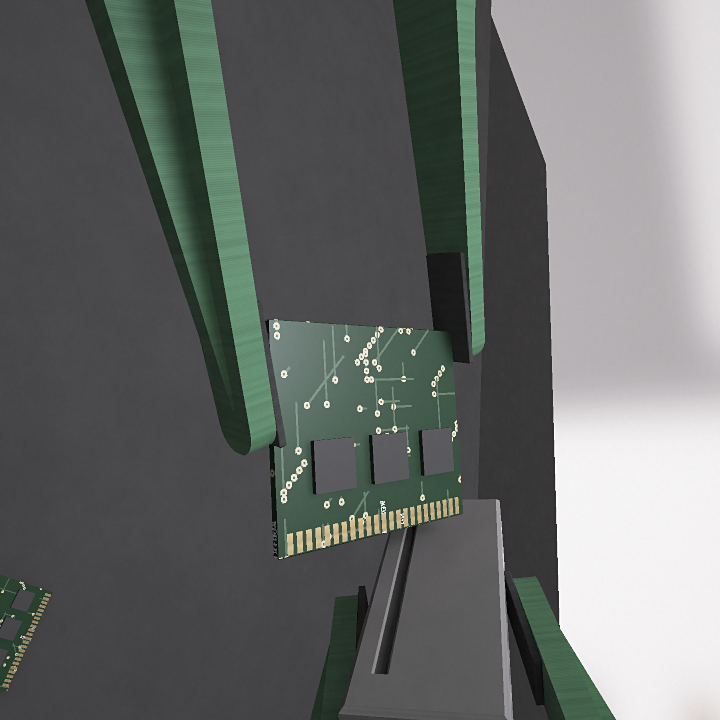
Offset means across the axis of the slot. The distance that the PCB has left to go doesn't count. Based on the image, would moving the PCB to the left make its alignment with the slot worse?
Yes
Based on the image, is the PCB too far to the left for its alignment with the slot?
Yes
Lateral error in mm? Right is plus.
-2.7 mm
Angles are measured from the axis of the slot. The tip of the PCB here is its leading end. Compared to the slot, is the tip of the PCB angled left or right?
Left.
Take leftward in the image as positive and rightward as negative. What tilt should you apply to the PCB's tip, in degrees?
-4.4°
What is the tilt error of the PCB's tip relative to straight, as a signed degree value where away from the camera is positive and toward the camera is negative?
-19.2°
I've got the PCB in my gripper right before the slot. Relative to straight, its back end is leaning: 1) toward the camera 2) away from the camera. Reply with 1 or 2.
2
